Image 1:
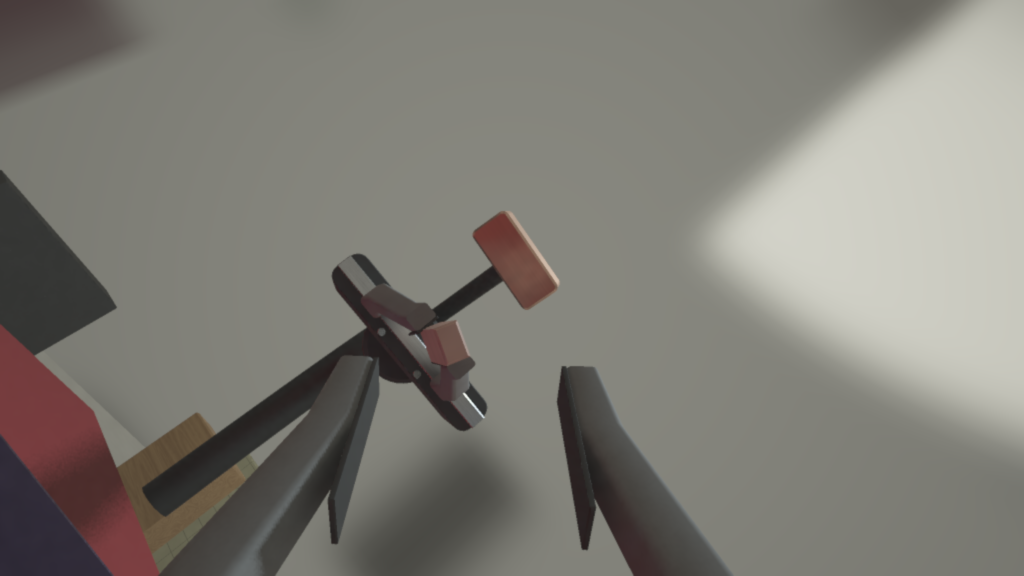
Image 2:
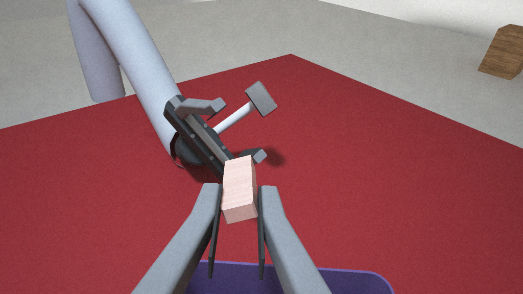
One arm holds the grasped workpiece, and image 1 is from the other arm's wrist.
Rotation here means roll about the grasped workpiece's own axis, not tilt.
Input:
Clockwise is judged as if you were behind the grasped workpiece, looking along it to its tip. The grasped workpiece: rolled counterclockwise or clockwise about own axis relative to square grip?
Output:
Counterclockwise
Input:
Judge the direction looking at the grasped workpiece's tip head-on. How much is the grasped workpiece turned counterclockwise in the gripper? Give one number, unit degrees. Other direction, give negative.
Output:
-19
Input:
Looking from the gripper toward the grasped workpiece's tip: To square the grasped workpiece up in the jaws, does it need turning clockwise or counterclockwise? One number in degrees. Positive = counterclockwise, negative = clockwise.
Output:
-19
